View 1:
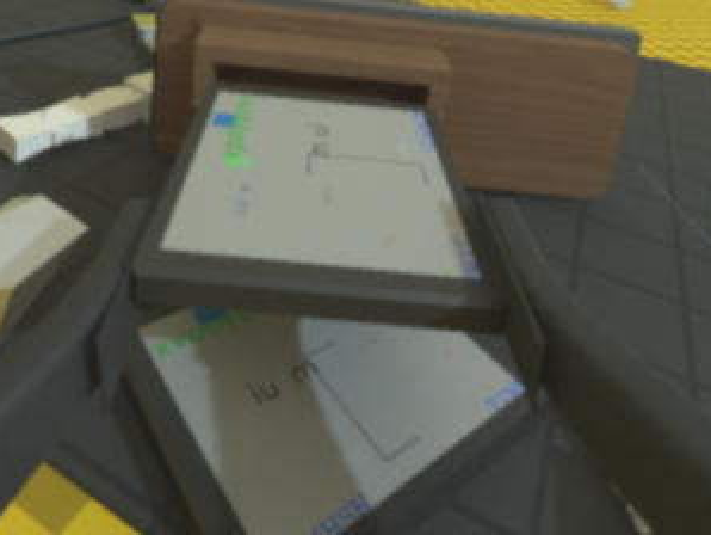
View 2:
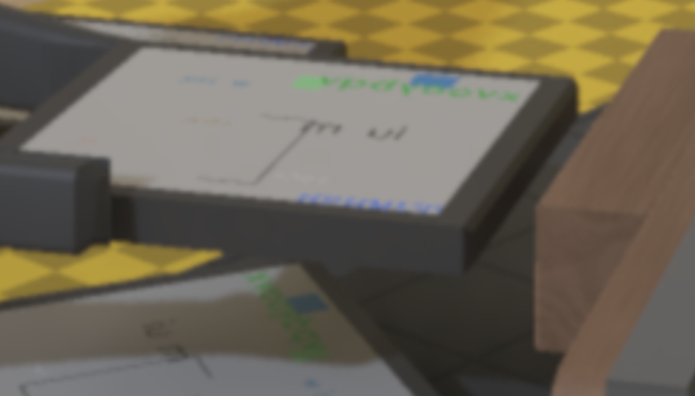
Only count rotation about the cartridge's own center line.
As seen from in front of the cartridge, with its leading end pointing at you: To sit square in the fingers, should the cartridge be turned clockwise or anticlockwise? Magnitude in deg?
Clockwise, 6°
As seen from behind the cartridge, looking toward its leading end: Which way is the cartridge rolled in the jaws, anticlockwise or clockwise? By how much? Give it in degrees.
Clockwise, 6°
